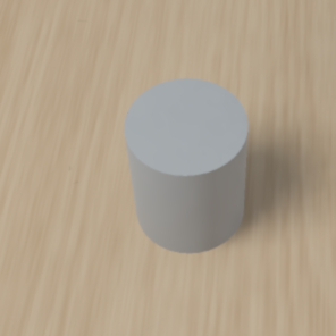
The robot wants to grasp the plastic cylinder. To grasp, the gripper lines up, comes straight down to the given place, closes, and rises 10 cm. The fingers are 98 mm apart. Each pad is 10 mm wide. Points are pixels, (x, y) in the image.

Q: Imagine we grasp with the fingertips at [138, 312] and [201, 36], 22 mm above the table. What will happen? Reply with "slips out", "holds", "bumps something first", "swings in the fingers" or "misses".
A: holds
